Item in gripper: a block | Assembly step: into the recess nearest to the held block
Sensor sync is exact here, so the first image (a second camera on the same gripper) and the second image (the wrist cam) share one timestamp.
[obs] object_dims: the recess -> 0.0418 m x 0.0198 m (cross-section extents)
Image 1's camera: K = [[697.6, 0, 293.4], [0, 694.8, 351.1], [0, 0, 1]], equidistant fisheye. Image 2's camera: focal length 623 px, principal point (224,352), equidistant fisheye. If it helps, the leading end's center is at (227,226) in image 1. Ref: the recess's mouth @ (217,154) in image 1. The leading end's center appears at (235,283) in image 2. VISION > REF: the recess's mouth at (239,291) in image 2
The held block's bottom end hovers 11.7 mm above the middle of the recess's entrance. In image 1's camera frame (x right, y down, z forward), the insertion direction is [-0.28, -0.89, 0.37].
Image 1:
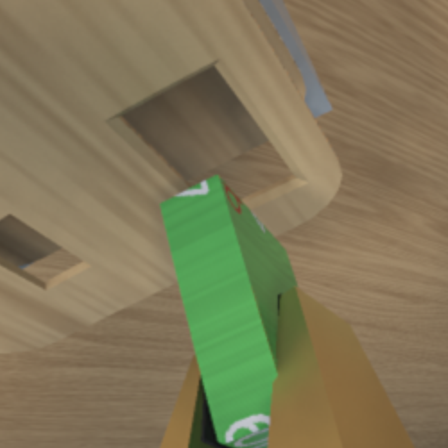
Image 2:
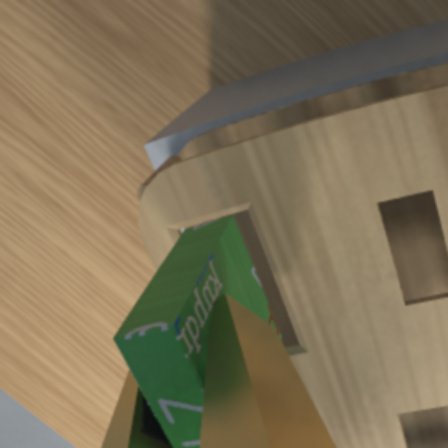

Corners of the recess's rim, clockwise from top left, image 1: (119,121), (215,69), (297,182), (219,219)
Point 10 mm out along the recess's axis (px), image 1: (228,192)
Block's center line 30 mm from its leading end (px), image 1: (266,359)
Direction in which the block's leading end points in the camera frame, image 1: [-0.28, -0.89, 0.37]
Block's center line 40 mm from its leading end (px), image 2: (192,385)
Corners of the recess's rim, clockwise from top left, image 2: (175,231), (246,211), (299,347), (233,360)
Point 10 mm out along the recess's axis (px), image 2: (231,310)
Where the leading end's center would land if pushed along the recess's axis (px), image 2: (245,261)
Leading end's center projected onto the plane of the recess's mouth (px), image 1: (214,182)

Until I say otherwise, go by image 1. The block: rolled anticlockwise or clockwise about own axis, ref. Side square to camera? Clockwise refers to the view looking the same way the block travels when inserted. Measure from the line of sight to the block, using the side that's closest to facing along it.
Anticlockwise

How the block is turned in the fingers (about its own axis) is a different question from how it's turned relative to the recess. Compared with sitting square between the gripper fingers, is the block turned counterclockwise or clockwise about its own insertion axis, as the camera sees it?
Clockwise

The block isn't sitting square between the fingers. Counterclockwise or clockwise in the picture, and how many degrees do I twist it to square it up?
Counterclockwise, 20°

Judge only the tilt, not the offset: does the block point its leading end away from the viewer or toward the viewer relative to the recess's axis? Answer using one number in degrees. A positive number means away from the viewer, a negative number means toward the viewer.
0

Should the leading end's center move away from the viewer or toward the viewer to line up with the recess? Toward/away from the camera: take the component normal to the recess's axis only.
Toward

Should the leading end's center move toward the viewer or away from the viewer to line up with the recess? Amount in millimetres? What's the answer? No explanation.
Toward, 9 mm
